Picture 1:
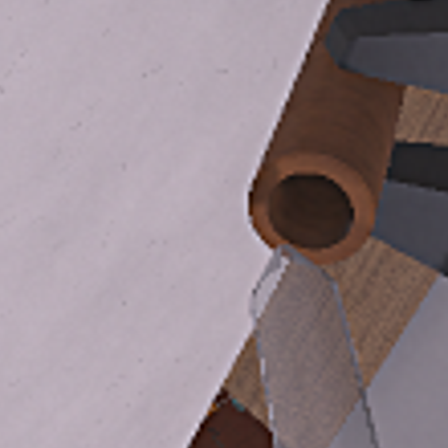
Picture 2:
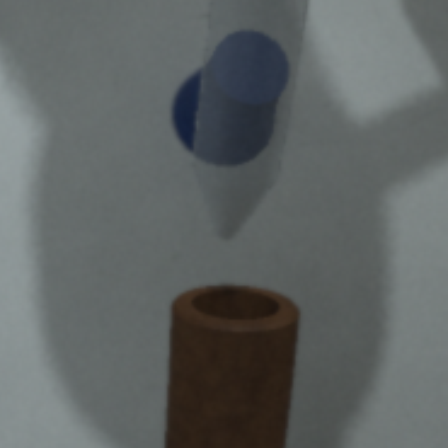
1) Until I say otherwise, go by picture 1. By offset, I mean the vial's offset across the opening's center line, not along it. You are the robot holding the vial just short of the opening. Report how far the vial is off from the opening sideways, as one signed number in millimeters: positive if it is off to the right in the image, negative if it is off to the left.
-1.2 mm
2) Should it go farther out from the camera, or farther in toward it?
Farther in toward the camera, 1.2 mm.
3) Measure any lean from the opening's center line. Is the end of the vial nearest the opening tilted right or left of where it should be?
left
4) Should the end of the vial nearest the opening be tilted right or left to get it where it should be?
right
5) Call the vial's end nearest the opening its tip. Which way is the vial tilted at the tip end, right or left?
Left
